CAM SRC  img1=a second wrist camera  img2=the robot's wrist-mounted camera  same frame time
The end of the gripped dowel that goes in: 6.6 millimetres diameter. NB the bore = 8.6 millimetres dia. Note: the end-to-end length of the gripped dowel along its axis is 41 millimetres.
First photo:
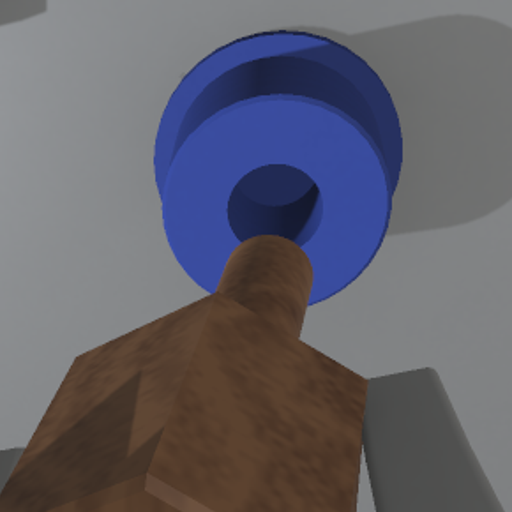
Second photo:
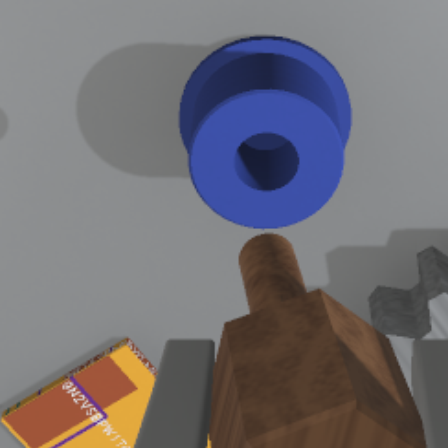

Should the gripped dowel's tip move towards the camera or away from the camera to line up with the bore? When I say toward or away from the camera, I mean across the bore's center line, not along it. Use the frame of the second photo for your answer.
towards
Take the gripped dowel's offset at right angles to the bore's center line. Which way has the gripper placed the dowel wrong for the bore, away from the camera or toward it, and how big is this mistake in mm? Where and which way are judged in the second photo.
Away from the camera, 2.5 mm.
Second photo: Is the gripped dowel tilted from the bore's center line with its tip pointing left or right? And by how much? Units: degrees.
left, 7°
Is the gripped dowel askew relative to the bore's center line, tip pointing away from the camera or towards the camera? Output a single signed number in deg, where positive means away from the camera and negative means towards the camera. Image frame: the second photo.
0
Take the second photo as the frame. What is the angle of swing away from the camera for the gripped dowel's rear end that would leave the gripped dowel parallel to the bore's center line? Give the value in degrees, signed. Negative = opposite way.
0
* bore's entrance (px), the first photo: (274, 210)
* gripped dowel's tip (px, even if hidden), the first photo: (270, 271)
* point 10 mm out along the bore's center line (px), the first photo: (274, 253)
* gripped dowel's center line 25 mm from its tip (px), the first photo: (211, 454)
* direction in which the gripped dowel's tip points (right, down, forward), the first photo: [0.27, -0.56, 0.78]
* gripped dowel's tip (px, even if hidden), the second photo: (265, 254)
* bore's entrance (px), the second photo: (266, 162)
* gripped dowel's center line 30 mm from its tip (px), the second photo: (308, 414)
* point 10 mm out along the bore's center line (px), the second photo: (267, 197)
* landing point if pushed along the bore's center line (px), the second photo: (264, 179)
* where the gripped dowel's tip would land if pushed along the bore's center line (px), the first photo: (272, 183)
